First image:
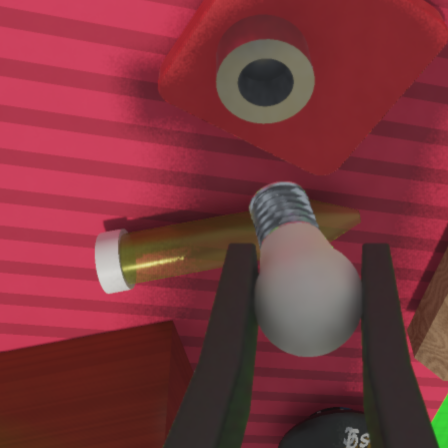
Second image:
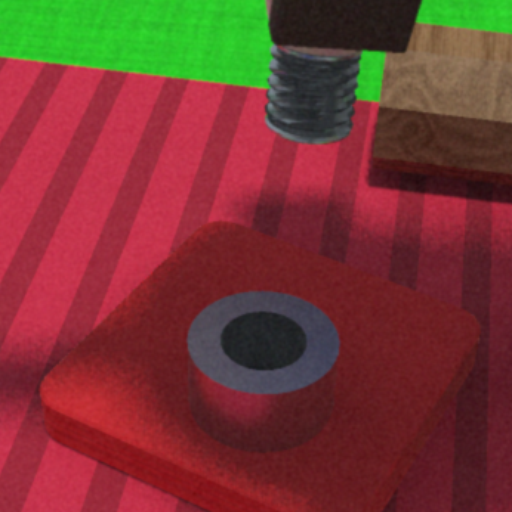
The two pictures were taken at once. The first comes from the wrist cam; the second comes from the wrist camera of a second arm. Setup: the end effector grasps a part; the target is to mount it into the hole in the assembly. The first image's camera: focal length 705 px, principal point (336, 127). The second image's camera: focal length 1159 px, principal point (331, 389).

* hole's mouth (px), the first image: (265, 83)
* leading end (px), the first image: (278, 201)
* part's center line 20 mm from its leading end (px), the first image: (302, 278)
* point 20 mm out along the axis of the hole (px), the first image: (270, 130)
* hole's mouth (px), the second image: (263, 340)
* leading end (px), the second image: (307, 127)
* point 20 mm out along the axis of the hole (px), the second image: (267, 237)
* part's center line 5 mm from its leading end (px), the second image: (311, 91)
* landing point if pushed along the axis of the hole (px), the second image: (294, 337)
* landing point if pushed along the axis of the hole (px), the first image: (267, 99)
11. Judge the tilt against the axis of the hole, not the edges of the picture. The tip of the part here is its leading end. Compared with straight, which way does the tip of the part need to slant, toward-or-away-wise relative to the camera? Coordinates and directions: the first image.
Away from the camera
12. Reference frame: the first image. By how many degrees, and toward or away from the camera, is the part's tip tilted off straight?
5 degrees, toward the camera.
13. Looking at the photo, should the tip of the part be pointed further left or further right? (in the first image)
It should be pointed further right.
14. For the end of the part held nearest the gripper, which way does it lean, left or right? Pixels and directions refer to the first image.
right
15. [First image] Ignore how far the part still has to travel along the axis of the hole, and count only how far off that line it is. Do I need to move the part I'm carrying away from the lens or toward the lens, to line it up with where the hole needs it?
I need to move it toward the lens.
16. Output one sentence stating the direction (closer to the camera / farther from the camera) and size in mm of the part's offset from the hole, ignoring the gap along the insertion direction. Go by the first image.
The part is 4.8 mm farther from the camera.
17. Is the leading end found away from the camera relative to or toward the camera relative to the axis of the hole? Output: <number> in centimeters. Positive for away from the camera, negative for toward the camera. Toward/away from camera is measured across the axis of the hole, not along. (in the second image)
+0.09
